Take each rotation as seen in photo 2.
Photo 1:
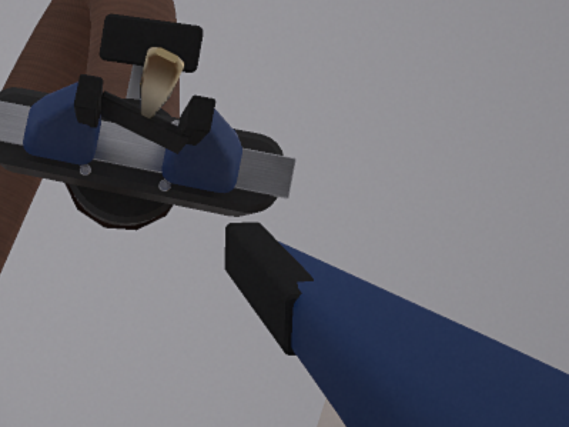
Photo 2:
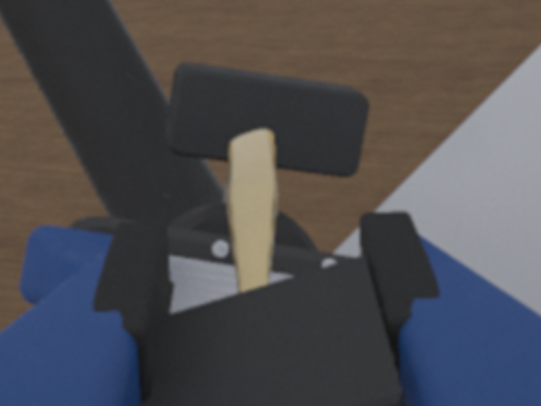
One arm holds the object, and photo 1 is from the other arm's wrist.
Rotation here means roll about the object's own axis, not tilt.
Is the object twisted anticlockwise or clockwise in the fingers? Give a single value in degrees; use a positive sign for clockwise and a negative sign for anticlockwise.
-16
